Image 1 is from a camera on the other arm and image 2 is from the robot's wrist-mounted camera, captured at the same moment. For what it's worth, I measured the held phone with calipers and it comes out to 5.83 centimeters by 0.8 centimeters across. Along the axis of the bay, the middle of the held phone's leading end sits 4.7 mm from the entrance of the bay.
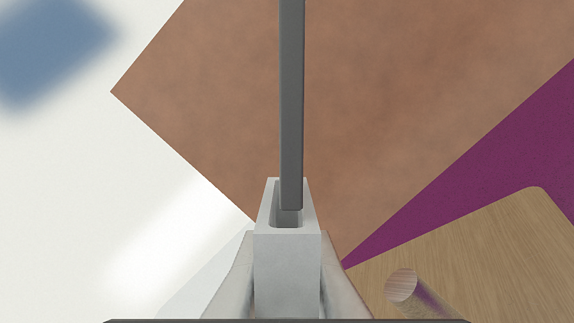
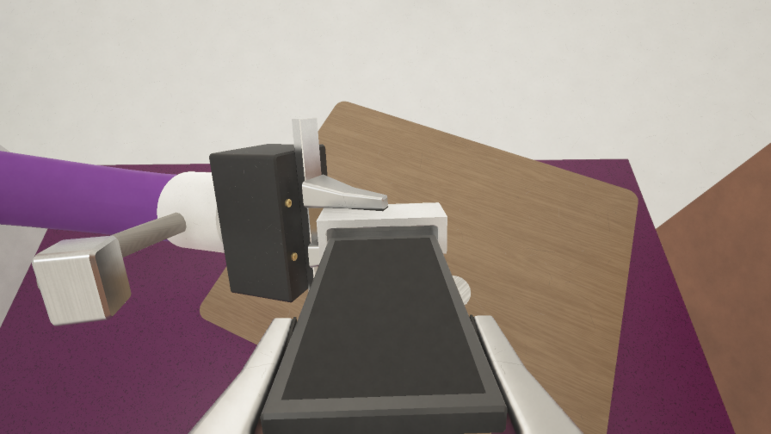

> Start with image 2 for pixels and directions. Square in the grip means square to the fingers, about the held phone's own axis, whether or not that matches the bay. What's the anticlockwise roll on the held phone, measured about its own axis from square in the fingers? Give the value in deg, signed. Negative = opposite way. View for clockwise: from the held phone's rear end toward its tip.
+1.4

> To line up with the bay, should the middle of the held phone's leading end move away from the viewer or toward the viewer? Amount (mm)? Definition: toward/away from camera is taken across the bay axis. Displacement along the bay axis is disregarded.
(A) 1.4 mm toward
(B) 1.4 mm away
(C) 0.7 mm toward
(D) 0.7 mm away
A

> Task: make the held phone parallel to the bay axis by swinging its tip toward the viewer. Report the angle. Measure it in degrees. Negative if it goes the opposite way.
0.0

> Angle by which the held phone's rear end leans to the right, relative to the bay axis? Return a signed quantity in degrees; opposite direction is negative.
0.0

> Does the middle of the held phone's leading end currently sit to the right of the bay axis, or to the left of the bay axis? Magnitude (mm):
0.0 mm

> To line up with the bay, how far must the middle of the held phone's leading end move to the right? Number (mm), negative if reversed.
0.0
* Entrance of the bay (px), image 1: (287, 197)
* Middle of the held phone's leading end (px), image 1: (290, 187)
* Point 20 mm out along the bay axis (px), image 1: (287, 152)
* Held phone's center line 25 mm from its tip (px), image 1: (290, 129)
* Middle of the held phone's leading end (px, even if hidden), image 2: (382, 242)
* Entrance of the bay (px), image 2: (382, 237)
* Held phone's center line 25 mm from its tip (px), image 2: (382, 261)
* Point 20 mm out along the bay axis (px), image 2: (382, 250)
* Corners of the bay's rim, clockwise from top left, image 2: (326, 229), (438, 225), (438, 245), (327, 249)
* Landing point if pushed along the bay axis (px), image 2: (382, 239)
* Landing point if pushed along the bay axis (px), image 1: (290, 197)
